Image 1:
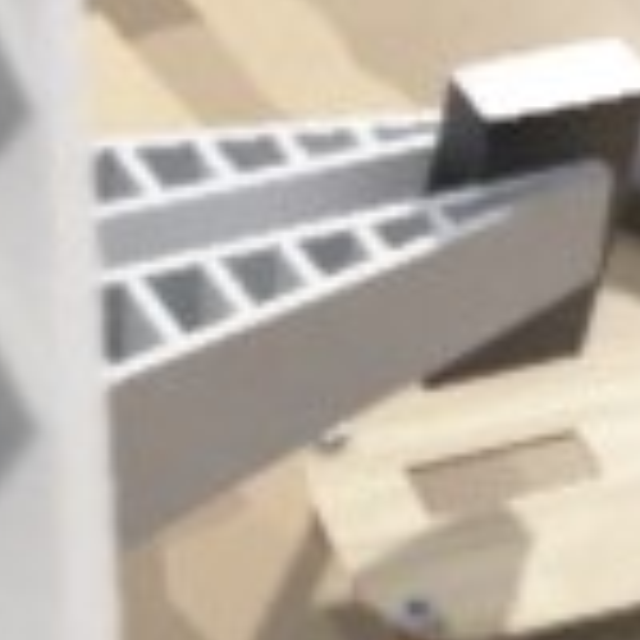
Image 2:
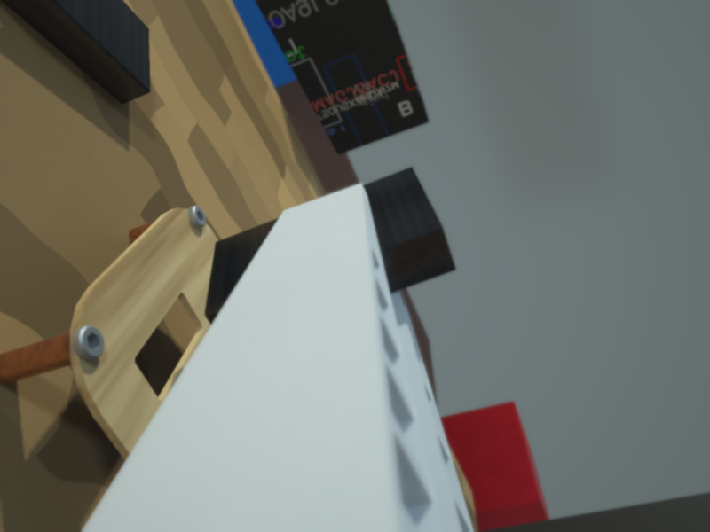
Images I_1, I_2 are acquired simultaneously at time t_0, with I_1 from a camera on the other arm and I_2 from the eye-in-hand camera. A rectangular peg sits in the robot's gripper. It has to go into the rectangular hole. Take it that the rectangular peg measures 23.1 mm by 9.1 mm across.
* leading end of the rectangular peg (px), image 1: [487, 350]
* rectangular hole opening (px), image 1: [503, 472]
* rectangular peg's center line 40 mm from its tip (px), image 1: [554, 78]
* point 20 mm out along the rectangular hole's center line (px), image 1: [511, 352]
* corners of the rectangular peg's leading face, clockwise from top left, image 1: [389, 346], [546, 311], [584, 355], [425, 392]
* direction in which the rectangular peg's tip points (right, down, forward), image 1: [-0.13, 0.75, 0.65]
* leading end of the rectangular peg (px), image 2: [222, 293]
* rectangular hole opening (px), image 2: [172, 342]
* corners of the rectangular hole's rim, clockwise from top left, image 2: [182, 290], [203, 328], [161, 402], [133, 360]
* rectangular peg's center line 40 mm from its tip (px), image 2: [431, 214]
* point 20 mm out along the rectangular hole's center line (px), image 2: [264, 315]
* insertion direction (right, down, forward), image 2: [-0.93, 0.28, 0.25]
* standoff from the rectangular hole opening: 14.7 mm
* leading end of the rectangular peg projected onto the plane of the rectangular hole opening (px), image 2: [154, 314]
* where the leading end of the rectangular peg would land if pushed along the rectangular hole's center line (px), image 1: [483, 437]
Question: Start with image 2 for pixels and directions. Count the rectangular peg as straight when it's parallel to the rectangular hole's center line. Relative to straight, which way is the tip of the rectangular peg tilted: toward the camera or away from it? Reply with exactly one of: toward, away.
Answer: toward
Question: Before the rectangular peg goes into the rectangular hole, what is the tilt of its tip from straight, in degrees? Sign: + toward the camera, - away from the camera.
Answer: +8°
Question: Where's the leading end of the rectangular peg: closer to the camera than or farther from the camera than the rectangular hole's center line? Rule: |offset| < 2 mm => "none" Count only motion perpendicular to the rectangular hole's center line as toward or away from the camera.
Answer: closer
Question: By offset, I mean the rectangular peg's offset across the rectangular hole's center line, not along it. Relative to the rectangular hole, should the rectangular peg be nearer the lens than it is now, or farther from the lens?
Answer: Farther
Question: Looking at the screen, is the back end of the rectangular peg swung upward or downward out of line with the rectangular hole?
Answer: upward
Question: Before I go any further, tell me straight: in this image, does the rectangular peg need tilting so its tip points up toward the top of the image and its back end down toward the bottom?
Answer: Yes
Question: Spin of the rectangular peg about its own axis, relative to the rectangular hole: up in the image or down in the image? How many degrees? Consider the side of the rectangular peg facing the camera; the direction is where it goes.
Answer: down, 10°
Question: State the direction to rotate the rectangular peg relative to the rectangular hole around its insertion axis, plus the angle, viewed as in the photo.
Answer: clockwise, 10°
